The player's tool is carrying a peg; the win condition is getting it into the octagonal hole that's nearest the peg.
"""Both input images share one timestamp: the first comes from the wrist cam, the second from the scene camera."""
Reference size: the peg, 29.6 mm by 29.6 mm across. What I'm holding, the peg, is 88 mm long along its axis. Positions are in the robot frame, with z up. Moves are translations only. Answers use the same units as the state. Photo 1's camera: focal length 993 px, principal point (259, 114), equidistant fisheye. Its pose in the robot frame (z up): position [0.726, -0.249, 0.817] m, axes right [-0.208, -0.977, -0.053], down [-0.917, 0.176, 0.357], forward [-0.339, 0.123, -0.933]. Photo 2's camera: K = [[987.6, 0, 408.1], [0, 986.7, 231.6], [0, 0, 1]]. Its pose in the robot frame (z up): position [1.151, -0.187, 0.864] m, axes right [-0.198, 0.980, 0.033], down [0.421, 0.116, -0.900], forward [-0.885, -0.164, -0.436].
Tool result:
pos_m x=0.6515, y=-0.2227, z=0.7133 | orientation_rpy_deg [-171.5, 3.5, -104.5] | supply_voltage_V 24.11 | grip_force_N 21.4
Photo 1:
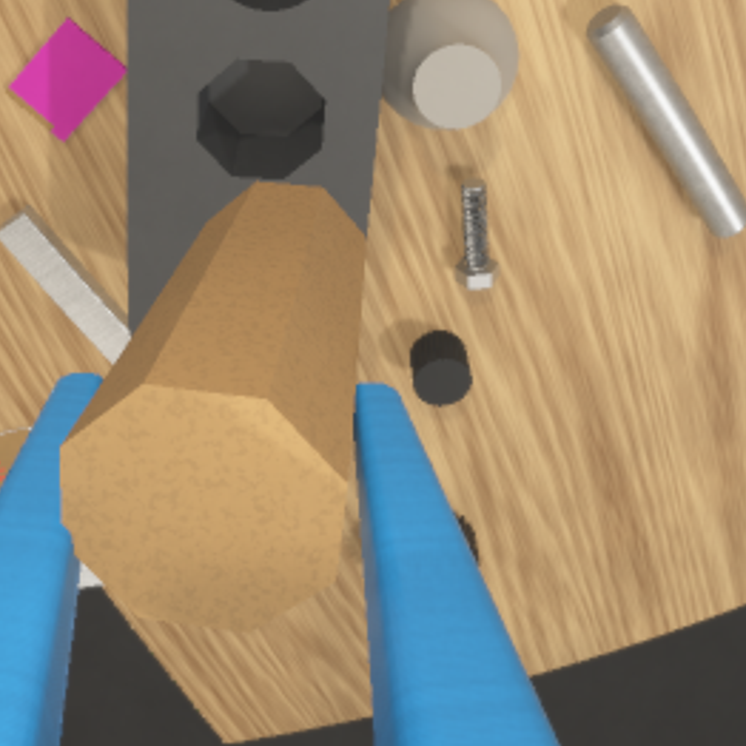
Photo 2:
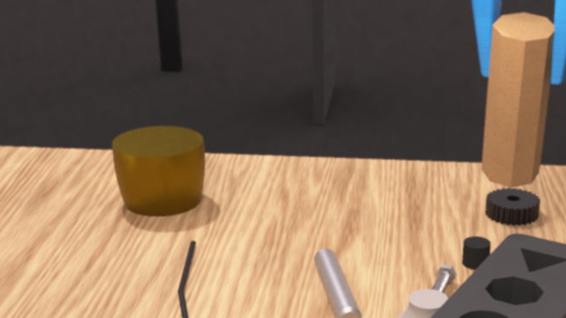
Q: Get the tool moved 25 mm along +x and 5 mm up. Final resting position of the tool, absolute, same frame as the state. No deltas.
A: x=0.6765, y=-0.2227, z=0.7183
